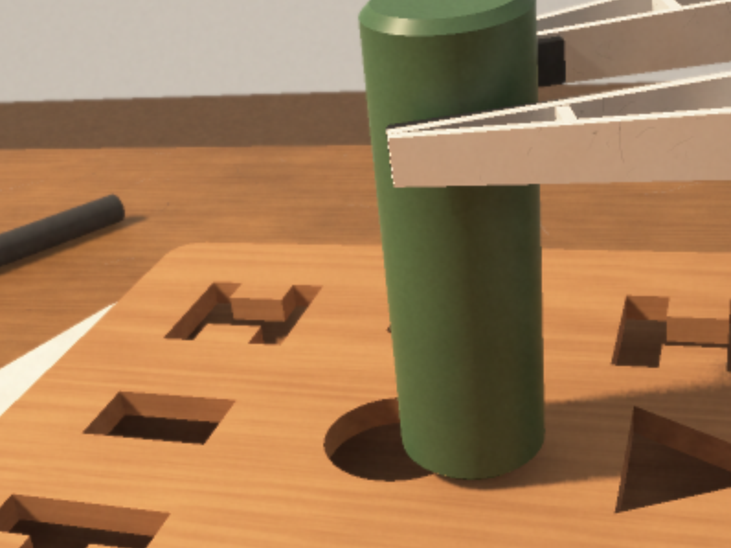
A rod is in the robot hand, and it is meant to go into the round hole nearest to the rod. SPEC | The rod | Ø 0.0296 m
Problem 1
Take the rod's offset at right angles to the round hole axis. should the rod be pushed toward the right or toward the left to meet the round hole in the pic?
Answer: toward the left

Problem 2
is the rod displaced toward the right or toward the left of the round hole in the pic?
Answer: toward the right

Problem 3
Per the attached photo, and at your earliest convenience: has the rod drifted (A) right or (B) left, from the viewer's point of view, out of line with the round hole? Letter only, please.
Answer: A

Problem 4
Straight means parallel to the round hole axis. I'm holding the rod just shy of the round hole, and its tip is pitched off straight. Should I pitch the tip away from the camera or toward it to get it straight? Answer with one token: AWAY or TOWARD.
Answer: TOWARD

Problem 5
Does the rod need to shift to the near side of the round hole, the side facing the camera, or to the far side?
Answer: far
